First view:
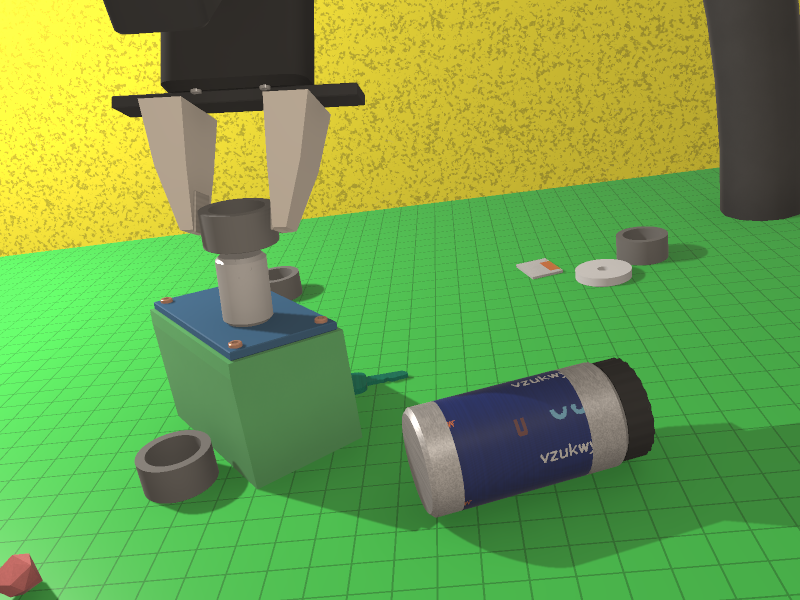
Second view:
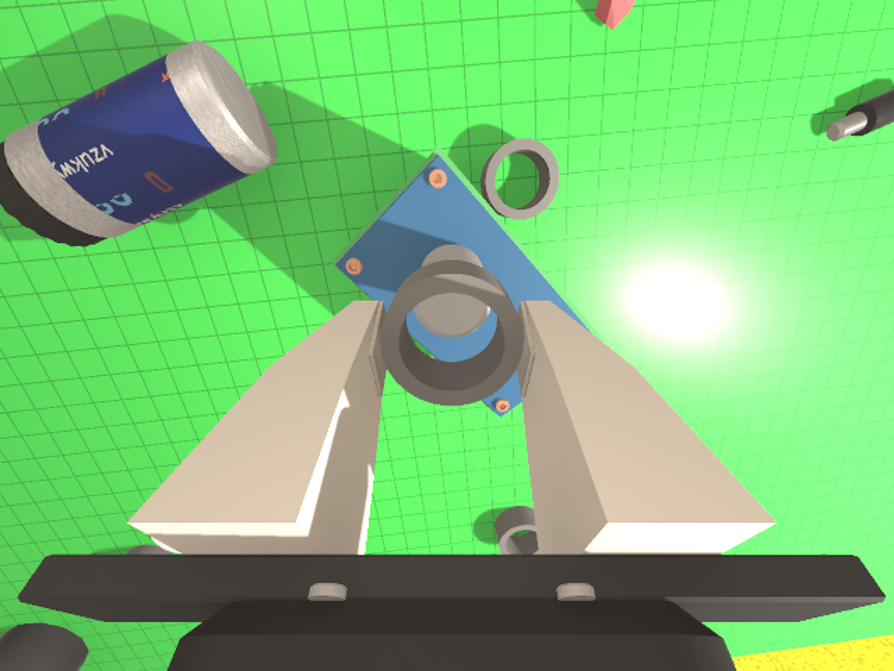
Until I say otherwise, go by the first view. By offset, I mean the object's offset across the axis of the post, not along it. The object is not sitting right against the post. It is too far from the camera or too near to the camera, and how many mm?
Too far from the camera, by 3.6 mm.
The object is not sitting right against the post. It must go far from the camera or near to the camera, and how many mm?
Near to the camera, by 3.6 mm.
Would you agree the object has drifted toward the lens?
No
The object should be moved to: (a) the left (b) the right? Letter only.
a
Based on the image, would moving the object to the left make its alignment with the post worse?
No
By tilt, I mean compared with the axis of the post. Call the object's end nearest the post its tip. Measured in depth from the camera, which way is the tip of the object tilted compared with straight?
Away from the camera
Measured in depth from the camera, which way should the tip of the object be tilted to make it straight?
Toward the camera
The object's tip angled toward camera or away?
away
